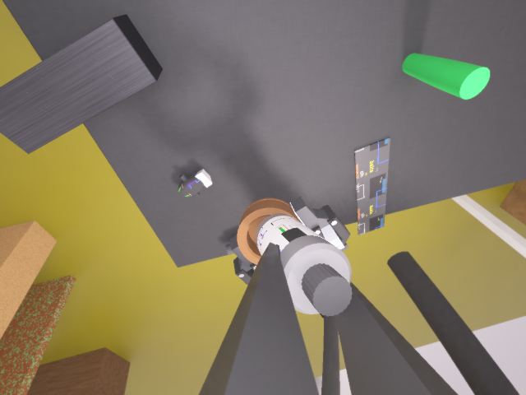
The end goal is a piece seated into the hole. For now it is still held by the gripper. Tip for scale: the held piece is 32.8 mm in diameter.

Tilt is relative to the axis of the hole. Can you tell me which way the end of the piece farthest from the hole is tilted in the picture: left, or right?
Right

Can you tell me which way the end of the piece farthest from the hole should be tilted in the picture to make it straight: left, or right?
Left

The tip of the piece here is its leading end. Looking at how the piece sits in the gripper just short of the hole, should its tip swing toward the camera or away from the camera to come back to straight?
Its tip should swing 9.0° toward the camera.

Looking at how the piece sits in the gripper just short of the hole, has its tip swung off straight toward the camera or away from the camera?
Its tip has swung 9.0° away from the camera.

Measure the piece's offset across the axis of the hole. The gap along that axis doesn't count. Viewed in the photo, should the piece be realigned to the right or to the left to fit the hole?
Left

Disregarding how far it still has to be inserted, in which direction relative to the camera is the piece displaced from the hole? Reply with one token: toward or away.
toward

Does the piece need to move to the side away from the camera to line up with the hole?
Yes
